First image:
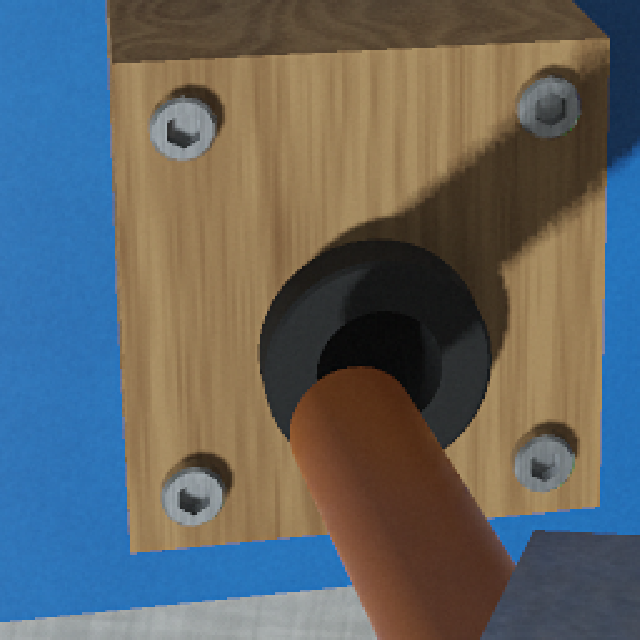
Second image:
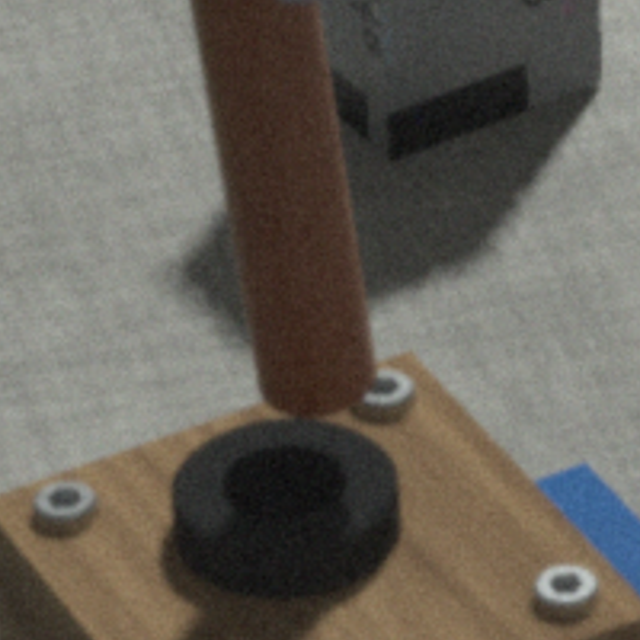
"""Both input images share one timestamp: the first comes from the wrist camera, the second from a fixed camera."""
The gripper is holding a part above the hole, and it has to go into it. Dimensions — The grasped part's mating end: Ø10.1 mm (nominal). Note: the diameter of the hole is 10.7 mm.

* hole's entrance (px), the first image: (380, 371)
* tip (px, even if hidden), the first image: (351, 425)
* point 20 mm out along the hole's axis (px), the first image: (422, 490)
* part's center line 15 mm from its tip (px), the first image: (400, 515)
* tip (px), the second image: (318, 383)
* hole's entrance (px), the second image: (284, 483)
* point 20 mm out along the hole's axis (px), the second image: (270, 291)
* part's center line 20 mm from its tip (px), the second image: (287, 198)
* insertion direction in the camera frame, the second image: [0.00, 0.81, 0.59]
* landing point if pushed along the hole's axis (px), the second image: (324, 469)
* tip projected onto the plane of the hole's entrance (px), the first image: (335, 373)
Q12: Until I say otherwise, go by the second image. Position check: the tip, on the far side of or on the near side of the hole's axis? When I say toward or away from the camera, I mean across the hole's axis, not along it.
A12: far side
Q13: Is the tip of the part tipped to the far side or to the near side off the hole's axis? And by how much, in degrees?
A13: 4° to the far side
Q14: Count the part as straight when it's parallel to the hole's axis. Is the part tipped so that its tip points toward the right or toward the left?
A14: Its tip points toward the right.
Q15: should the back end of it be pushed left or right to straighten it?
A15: right
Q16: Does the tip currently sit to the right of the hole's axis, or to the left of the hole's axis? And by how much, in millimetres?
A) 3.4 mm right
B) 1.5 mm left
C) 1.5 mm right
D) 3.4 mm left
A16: A
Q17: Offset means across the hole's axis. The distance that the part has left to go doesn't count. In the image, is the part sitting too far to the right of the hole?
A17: Yes
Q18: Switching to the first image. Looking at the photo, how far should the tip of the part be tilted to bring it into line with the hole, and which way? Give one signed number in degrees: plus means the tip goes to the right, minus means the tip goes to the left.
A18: 6°
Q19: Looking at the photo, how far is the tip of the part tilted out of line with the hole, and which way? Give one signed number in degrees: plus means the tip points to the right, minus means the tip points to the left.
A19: -6°
